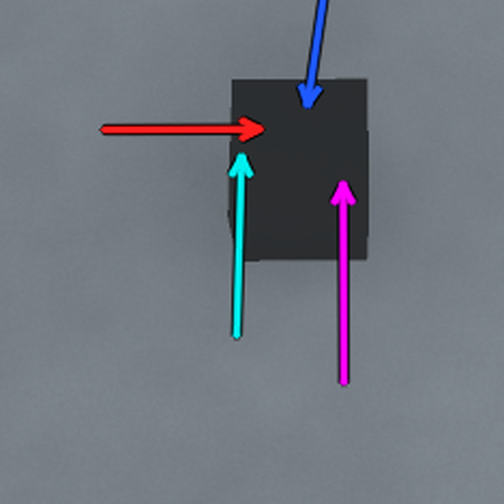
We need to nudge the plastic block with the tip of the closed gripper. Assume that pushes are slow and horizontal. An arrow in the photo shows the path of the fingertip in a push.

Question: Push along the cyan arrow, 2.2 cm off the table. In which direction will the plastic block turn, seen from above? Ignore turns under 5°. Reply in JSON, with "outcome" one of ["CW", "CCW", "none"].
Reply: {"outcome": "CW"}

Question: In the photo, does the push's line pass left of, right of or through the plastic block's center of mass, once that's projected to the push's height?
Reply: Left of it

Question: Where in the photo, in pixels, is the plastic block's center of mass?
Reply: [300, 171]

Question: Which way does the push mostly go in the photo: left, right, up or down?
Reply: up

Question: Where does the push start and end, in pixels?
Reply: From [236, 335] to [241, 156]
